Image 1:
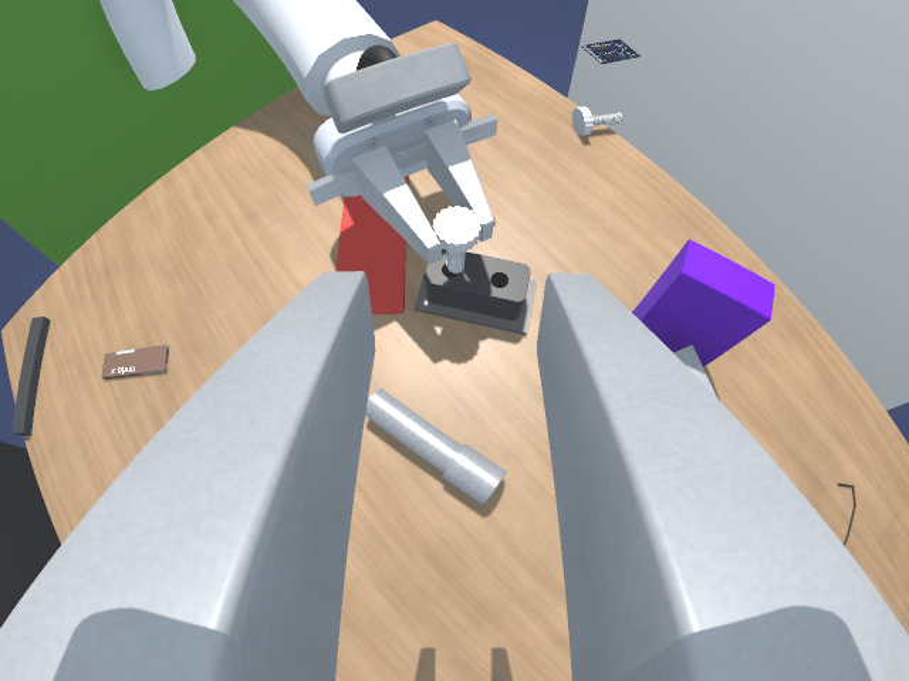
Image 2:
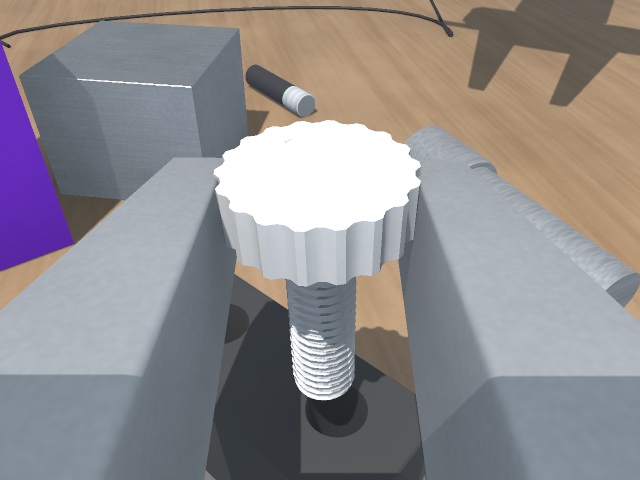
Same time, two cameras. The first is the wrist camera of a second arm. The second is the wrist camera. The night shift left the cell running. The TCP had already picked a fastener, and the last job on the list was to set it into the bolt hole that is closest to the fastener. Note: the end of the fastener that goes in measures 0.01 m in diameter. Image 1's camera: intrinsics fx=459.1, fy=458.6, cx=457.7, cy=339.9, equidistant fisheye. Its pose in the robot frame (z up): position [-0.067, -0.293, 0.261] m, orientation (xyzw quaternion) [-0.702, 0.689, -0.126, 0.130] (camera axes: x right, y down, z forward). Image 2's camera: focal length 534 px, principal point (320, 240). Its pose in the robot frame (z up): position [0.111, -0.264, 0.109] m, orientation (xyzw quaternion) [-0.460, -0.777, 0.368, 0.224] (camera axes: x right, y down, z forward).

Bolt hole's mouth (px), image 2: (336, 408)
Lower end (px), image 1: (455, 266)
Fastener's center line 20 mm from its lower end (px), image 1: (456, 246)
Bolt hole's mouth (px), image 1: (450, 269)
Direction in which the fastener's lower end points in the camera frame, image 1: [-0.02, 0.38, 0.93]
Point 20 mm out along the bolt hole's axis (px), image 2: (340, 327)
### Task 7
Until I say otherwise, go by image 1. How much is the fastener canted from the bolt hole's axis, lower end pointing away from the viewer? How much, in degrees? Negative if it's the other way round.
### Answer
-1
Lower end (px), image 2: (324, 375)
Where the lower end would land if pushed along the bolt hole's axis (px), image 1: (455, 271)
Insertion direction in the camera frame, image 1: [0.00, 0.36, 0.93]
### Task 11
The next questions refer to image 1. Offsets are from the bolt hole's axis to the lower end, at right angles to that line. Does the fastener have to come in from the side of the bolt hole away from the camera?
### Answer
No
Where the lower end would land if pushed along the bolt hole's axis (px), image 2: (323, 396)
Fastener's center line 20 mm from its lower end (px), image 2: (321, 288)
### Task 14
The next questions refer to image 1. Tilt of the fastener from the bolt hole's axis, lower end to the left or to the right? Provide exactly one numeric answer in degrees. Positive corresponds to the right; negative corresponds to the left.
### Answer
-2
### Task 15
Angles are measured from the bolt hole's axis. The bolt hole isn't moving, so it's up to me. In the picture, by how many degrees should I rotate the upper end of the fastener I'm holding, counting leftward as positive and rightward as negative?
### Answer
2°
